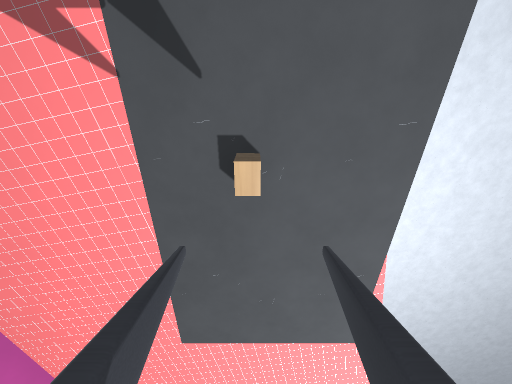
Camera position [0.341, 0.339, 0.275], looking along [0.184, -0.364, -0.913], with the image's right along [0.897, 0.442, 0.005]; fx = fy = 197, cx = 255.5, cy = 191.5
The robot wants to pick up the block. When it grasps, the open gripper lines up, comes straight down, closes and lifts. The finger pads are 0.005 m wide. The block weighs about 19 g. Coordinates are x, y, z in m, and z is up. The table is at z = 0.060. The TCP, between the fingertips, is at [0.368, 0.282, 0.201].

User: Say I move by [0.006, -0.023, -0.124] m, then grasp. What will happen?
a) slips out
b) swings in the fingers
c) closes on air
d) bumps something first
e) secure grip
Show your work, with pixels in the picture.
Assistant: Open fingertips: [220, 190] and [280, 190]
Their height above the table: 0.017 m
Way in: clear.
The fingers overlap it by 0.017 m from their tips.
Width at the pads: 0.025 m
Once gripped, the pads press on it head-on.
Weight: about 19 g
Center of mass: [248, 173], 0.018 m horizontally from the middle of where it's gripped
The pads can hold that.
Answer: e
